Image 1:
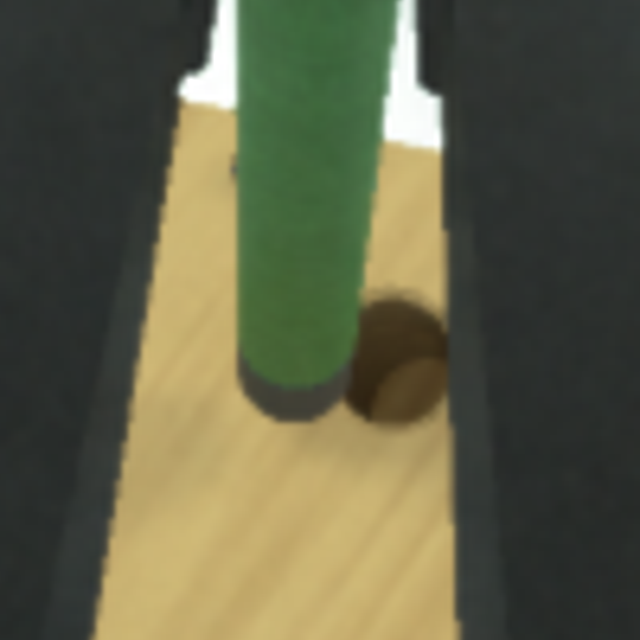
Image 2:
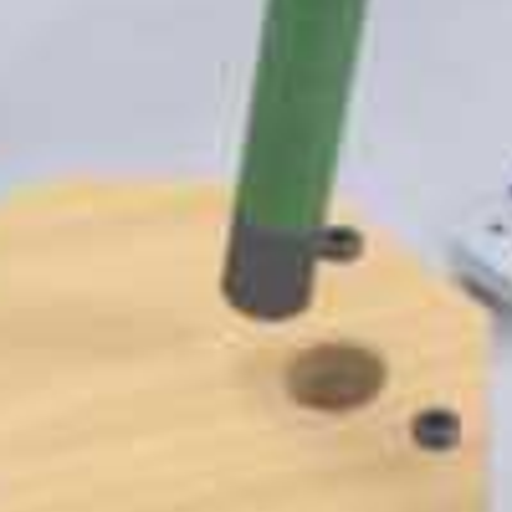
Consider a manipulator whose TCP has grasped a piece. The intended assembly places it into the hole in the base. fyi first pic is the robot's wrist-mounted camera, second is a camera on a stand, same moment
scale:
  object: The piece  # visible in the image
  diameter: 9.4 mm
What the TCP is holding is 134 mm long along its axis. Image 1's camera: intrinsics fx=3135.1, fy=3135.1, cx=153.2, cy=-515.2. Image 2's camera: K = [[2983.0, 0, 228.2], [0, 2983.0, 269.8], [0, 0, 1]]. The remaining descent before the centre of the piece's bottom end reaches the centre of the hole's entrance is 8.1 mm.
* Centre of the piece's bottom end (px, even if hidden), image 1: (293, 367)
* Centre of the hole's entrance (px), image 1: (390, 360)
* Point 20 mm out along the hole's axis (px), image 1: (360, 314)
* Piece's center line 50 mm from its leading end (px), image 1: (305, 189)
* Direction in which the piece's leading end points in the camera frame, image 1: [0.02, 0.48, 0.87]
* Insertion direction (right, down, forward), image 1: [0.18, 0.42, 0.89]
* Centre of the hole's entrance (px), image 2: (333, 370)
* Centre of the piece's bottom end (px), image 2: (265, 296)
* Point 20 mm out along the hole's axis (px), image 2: (328, 221)
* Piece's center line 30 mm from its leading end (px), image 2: (305, 69)
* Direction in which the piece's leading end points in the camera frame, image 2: [-0.12, 0.72, 0.68]
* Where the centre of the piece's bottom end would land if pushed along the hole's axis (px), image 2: (268, 355)
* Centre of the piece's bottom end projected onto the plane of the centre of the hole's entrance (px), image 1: (307, 384)
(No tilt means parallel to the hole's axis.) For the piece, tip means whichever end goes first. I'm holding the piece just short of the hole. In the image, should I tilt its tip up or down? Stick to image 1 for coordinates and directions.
Up
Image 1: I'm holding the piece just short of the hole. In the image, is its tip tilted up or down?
Down
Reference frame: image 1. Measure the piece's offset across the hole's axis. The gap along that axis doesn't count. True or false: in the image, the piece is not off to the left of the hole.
False
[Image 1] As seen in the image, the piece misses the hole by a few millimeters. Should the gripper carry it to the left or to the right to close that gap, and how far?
To the right, 7.0 mm
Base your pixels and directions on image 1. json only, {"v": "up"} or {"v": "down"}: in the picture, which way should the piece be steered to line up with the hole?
{"v": "up"}
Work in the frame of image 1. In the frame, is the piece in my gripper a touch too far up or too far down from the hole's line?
down
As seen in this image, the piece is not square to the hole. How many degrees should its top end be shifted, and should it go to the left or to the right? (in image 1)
9 degrees, to the left
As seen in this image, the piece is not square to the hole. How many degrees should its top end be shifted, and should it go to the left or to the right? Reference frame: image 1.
9 degrees, to the left
